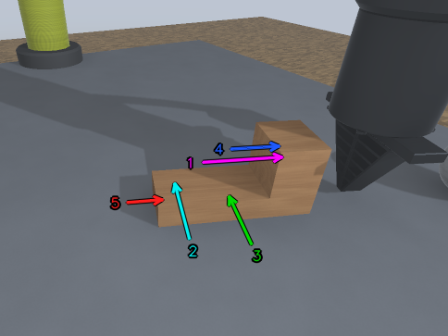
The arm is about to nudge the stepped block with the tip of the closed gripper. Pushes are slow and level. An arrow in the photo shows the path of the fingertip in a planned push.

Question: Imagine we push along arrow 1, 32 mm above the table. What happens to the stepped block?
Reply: It slides along with almost no turn.
